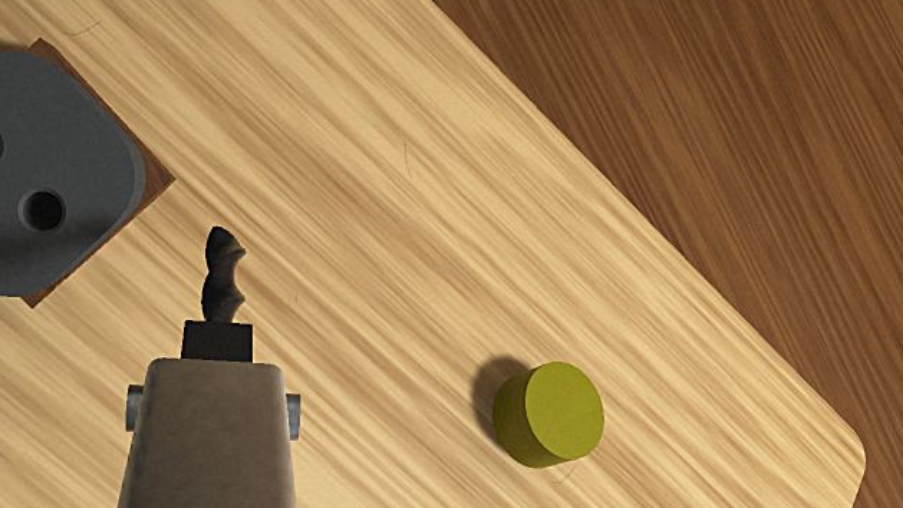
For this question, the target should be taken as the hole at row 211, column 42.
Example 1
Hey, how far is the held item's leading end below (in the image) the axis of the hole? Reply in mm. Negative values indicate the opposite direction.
+4.8
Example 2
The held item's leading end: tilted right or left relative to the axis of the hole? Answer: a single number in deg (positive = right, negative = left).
+0.9
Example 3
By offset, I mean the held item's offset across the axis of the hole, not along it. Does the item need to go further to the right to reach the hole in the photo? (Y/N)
N
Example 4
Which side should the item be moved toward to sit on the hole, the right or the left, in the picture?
left
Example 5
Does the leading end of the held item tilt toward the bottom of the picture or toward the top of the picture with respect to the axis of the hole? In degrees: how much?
21.1 deg up
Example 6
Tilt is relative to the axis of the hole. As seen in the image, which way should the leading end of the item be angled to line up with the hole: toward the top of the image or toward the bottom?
bottom
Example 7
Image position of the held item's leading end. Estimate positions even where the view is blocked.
(226, 240)
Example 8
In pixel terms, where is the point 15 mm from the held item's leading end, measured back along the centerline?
(224, 278)
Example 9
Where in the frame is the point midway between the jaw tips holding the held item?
(214, 391)
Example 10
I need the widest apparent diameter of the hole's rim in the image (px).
41
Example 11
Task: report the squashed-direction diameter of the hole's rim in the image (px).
39
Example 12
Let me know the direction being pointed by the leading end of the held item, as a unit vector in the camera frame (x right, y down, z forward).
[-0.05, -0.51, 0.86]
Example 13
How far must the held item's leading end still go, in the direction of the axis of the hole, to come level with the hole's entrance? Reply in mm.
Unclear when looking along the axis: probably 7 to 31 mm. A side view would settle it.
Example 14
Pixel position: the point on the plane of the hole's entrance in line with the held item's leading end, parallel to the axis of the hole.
(227, 236)
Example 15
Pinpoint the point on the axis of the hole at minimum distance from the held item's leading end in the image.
(28, 213)
